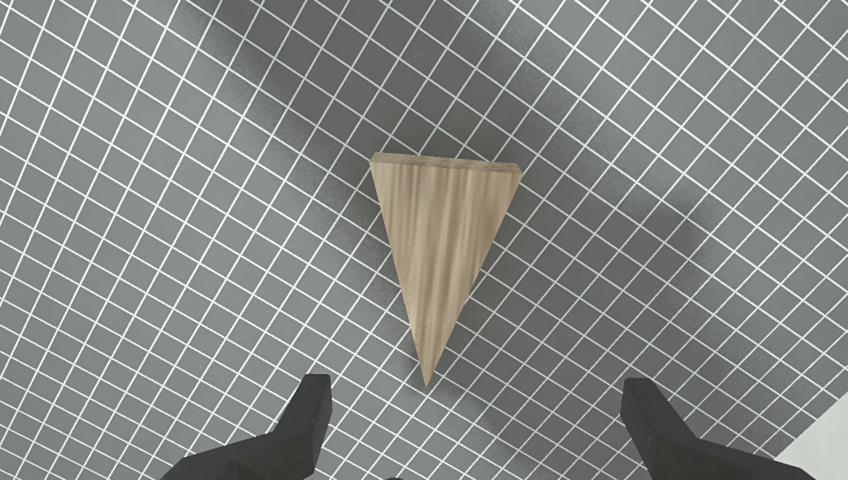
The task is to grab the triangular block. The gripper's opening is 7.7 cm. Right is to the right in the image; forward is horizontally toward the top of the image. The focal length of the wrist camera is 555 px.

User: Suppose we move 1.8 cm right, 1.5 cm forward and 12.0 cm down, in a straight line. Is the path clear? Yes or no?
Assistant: No
